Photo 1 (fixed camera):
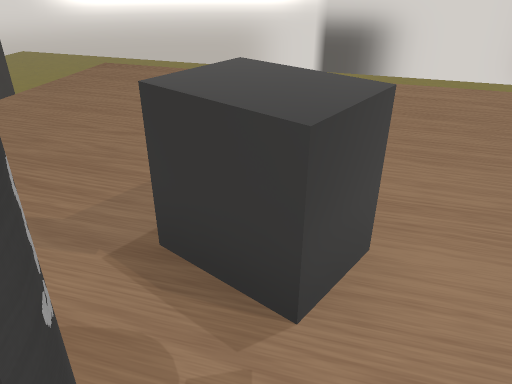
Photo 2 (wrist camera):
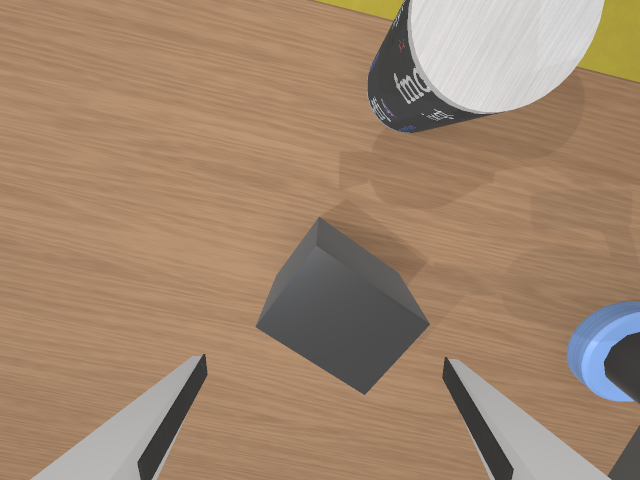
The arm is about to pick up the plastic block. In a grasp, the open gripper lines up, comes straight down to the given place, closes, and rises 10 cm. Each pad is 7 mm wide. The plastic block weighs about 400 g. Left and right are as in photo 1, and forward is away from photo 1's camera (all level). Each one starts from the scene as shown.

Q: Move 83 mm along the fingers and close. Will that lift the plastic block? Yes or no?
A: No

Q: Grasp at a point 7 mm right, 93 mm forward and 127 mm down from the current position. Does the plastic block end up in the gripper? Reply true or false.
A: false

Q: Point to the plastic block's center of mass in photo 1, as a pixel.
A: [264, 173]

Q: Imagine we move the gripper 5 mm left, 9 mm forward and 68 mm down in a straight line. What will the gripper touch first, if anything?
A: Nothing

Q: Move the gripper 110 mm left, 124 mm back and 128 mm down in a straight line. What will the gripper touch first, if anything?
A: The can
